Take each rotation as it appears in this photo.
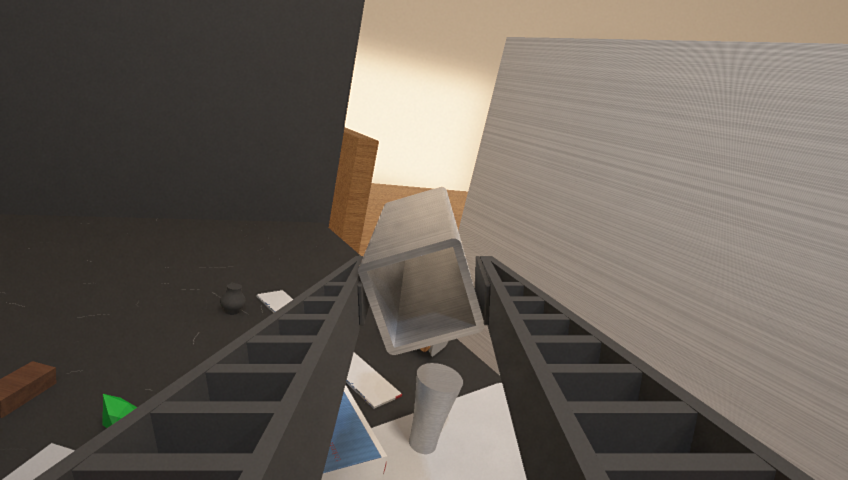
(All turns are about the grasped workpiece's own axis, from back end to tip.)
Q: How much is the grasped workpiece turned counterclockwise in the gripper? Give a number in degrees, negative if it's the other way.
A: +16.7
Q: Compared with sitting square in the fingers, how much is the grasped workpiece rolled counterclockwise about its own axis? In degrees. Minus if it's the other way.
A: +16.7
